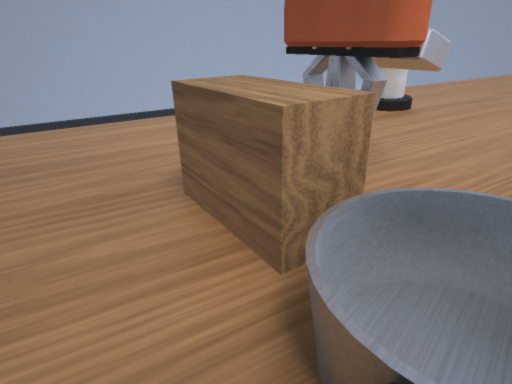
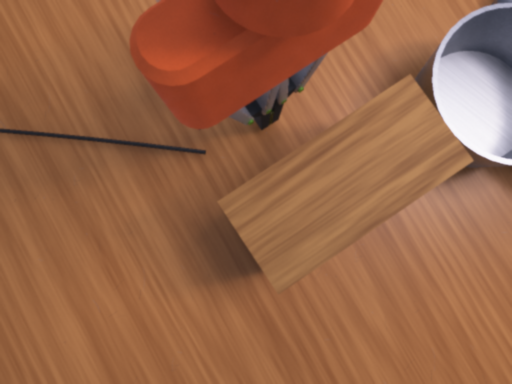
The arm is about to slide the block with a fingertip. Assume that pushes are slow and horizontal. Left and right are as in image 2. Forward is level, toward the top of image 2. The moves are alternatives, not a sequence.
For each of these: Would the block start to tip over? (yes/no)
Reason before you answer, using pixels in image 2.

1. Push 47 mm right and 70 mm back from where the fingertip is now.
Center of mass: (328, 188)
Path: (266, 119) to (320, 198)
The push is 6 mm up, and the edge of the base is 32 mm past the center of mass.
Tipping takes table friction over about 5.3, and most tables have less.
Answer: no

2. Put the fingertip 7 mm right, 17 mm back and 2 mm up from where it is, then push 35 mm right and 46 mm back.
Center of mass: (328, 188)
Path: (274, 137) to (316, 190)
The push is 8 mm up, and the edge of the base is 32 mm past the center of mass.
Tipping takes table friction over about 4.0, and most tables have less.
Answer: no

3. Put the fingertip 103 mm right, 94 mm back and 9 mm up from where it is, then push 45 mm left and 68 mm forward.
Center of mass: (328, 188)
Path: (390, 226) to (334, 145)
The push is 15 mm up, and the edge of the base is 37 mm past the center of mass.
Tipping takes table friction over about 2.5, and most tables have less.
Answer: no
